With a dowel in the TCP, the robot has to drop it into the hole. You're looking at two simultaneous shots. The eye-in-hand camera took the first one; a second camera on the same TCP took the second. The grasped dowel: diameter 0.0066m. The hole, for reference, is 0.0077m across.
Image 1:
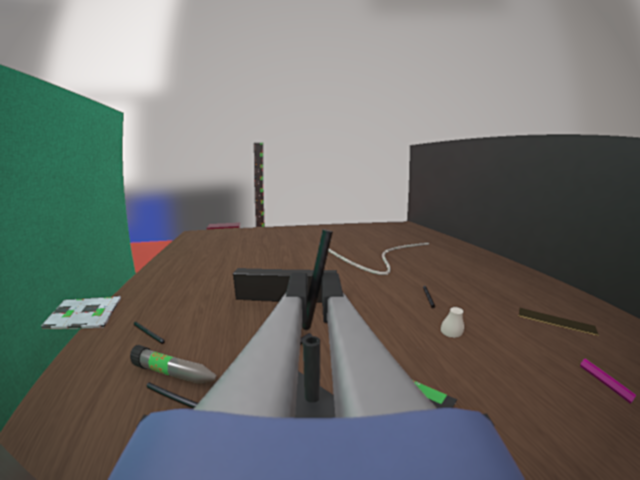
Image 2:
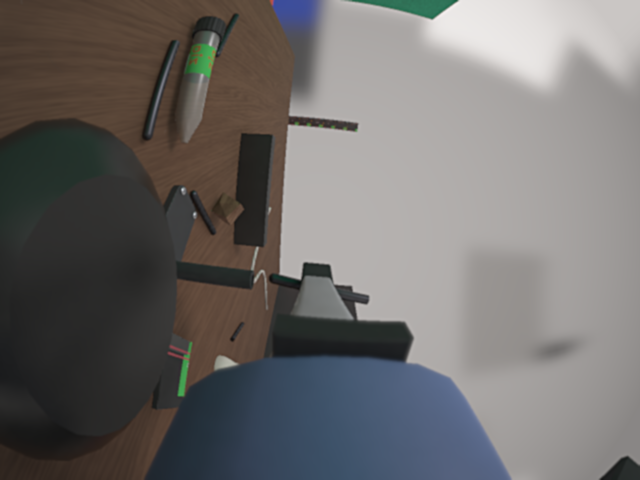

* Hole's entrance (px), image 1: [311, 340]
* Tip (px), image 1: [305, 329]
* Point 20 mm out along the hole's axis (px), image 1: [311, 315]
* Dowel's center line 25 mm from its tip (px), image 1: [313, 294]
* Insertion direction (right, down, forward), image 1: [0.00, 0.97, 0.24]
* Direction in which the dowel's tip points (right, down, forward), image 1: [-0.21, 0.97, 0.11]
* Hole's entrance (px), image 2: [252, 280]
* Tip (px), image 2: [268, 277]
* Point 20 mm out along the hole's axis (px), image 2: [284, 283]
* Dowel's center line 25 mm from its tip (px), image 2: [308, 286]
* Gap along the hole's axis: 10.1 mm
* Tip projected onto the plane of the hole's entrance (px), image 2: [252, 275]
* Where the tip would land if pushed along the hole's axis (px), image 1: [305, 342]
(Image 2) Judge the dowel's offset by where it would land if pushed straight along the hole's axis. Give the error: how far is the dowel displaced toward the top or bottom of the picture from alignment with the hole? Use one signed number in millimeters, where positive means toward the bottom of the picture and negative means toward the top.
-2.9 mm
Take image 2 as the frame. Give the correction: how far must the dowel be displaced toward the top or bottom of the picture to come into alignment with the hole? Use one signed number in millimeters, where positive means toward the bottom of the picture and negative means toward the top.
+2.9 mm
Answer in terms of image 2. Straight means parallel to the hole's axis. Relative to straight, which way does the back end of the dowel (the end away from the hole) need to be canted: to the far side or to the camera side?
Camera side
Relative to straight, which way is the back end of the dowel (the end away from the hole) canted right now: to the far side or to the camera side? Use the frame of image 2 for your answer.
Far side
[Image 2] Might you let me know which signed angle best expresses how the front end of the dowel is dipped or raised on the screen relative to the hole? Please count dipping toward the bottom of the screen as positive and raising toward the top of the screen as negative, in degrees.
-8.1°
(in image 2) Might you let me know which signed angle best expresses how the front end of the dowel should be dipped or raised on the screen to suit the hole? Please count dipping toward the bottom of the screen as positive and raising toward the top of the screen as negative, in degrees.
+8.1°
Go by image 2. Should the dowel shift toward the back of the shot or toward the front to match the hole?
Toward the back
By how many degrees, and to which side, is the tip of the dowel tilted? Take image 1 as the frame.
12.5° to the left
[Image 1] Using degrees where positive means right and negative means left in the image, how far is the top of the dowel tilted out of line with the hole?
12.5°
